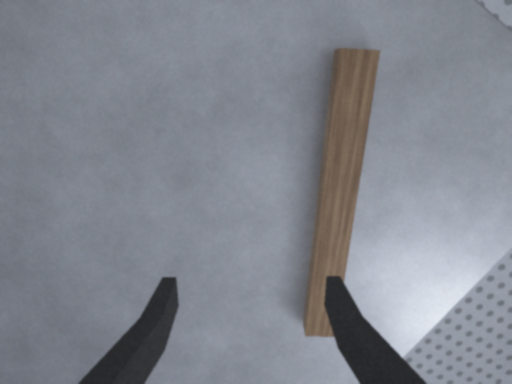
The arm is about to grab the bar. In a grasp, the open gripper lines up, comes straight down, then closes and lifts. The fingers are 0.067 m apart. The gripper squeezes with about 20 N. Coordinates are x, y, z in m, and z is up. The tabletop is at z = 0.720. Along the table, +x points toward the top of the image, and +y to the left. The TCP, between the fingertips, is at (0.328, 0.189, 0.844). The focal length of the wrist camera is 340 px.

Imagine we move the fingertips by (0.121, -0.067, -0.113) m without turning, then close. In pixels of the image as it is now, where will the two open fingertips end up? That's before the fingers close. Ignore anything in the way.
(301, 29) and (403, 29)

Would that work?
No.
